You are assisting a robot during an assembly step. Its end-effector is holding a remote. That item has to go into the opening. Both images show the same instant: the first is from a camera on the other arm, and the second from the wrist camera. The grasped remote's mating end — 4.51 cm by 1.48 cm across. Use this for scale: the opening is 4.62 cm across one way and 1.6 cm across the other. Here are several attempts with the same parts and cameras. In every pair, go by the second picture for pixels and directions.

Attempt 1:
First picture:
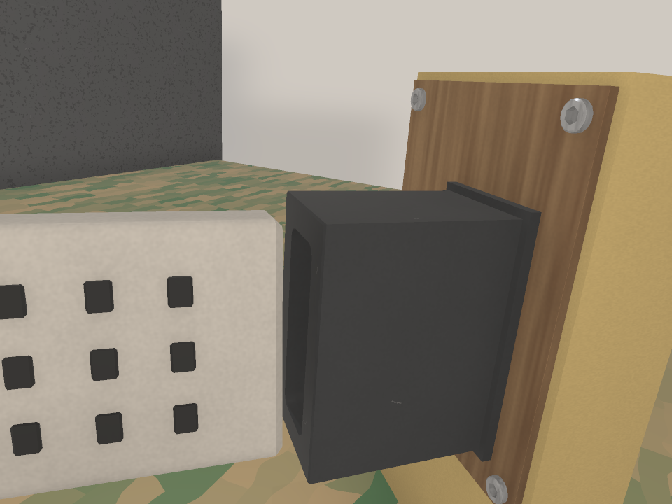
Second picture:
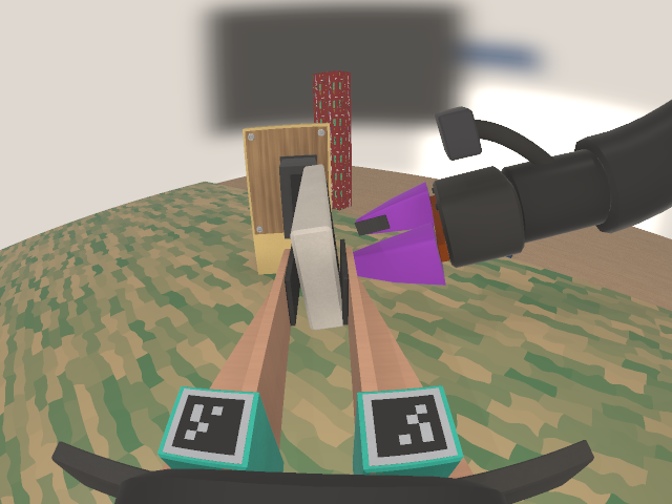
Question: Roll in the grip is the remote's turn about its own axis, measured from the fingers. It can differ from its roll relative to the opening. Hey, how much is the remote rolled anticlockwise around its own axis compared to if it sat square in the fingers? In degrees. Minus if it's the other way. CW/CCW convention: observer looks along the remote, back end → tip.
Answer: 7
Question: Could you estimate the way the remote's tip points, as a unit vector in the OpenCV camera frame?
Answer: [-0.06, -0.43, 0.90]
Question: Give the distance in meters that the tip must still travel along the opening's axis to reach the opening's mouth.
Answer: 0.008 m

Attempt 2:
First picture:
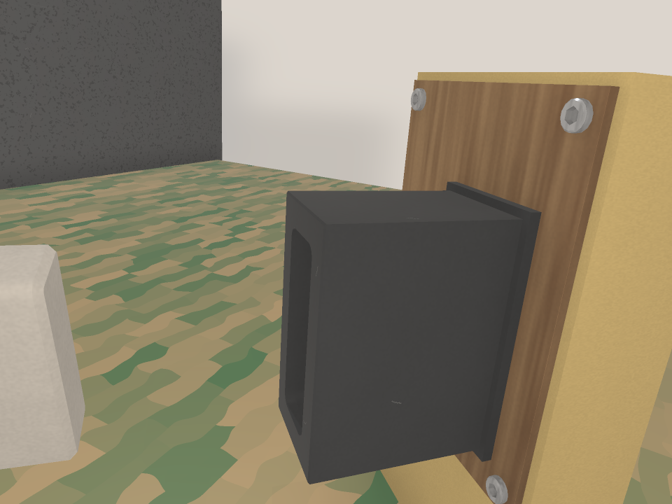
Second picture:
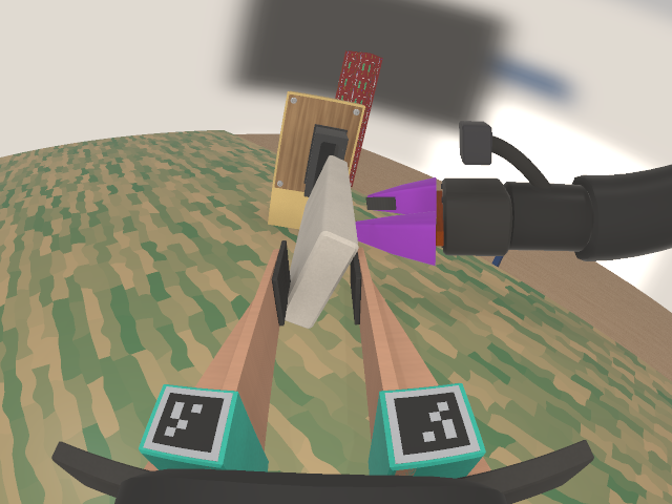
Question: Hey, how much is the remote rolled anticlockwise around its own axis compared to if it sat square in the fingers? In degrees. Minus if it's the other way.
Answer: -26
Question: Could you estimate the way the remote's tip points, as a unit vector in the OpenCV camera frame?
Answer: [0.00, -0.49, 0.87]
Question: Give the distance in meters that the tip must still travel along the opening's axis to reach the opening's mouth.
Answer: 0.046 m

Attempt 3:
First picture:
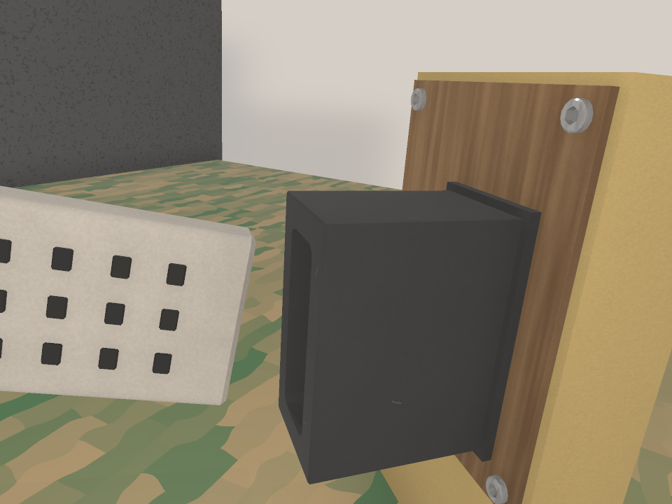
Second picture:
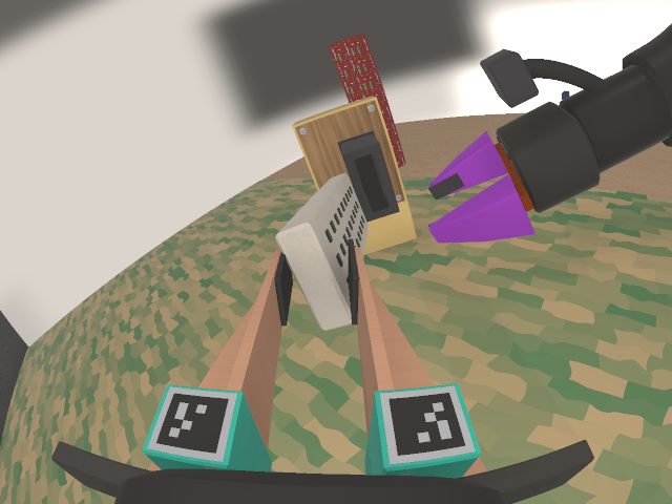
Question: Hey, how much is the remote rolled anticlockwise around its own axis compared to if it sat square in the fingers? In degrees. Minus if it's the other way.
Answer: 22
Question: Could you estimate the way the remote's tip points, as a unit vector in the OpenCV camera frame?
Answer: [0.14, -0.38, 0.92]
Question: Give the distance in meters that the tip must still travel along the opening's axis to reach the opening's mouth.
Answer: 0.009 m
